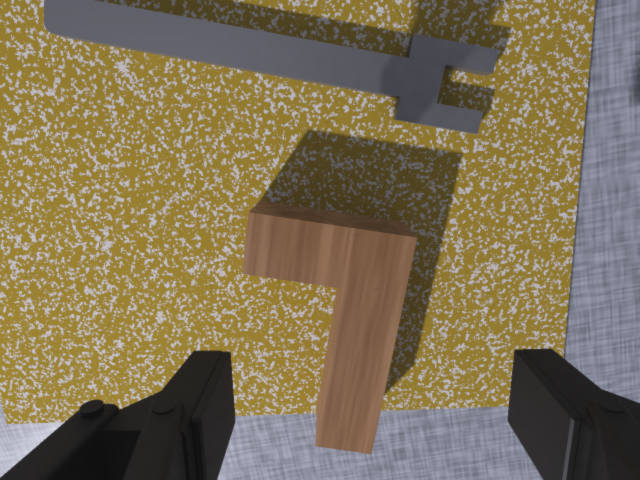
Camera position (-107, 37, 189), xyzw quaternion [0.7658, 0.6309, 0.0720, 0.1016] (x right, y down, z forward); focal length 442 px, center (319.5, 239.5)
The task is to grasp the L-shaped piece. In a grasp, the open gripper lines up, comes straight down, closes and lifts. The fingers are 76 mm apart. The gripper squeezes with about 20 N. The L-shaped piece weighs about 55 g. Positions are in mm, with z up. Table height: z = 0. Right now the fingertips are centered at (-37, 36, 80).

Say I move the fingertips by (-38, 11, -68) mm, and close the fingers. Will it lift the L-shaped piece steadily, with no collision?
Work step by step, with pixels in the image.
Open fingertips: (271, 204) and (460, 202)
Their height above the table: 12 mm
Way in: a finger hits the L-shaped piece at (265, 214).
Answer: No.

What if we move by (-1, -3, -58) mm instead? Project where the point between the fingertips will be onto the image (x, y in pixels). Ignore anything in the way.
(349, 303)

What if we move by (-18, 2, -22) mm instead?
(361, 296)

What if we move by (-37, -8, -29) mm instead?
(317, 239)
